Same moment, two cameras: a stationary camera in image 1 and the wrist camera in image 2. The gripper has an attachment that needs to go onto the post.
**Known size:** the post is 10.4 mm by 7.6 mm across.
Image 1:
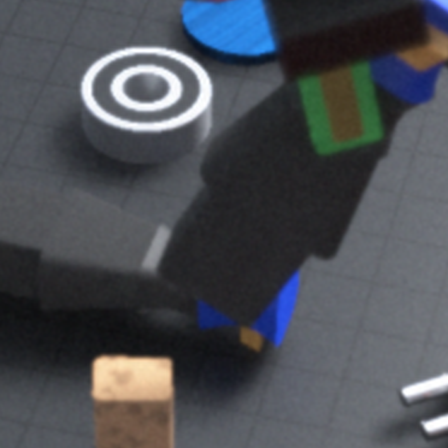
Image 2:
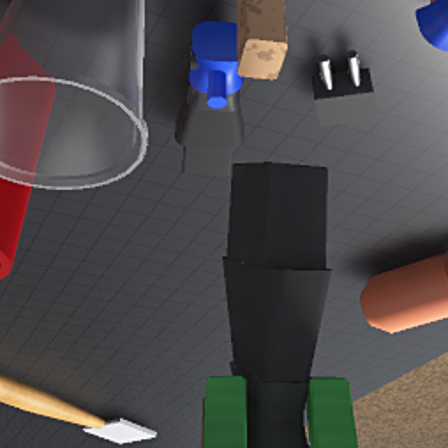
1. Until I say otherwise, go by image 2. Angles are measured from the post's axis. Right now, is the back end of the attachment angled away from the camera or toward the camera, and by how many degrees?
Away from the camera, 29 degrees

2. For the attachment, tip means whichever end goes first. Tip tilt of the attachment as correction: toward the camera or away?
As correction, the tip should be tilted 29° away from the camera.

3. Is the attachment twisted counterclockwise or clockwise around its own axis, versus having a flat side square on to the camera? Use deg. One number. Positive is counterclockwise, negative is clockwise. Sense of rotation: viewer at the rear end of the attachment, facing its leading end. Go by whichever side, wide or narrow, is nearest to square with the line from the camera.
-28

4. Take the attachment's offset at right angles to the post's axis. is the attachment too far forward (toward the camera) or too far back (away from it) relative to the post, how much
too far back, 11.4 mm

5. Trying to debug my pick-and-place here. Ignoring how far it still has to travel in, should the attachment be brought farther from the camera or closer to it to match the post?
Closer

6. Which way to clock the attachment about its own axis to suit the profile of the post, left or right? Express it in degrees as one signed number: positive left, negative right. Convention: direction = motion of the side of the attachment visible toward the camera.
15

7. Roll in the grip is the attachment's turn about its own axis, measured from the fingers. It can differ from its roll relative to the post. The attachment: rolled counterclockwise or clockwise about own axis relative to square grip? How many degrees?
Clockwise, 24°

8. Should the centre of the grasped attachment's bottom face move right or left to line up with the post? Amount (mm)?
Left, 1.9 mm

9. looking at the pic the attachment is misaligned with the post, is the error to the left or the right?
to the right
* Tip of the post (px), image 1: (132, 378)
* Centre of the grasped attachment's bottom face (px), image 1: (211, 276)
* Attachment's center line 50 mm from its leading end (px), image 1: (423, 6)
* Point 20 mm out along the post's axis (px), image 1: (129, 272)
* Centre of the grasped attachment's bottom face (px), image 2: (278, 165)
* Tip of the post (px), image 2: (262, 60)
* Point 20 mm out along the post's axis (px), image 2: (266, 155)
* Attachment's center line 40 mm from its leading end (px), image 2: (267, 429)
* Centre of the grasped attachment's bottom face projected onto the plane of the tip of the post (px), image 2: (274, 98)
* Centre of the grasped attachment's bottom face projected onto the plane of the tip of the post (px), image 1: (210, 354)

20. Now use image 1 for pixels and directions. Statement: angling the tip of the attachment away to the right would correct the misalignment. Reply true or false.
true

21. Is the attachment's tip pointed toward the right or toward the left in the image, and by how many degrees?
Toward the left, 29°

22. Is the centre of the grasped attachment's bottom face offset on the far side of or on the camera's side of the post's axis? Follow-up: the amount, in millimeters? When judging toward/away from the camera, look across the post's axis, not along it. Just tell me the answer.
Far side, 4.4 mm

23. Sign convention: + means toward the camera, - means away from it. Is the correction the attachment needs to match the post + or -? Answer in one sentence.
The correction is +.
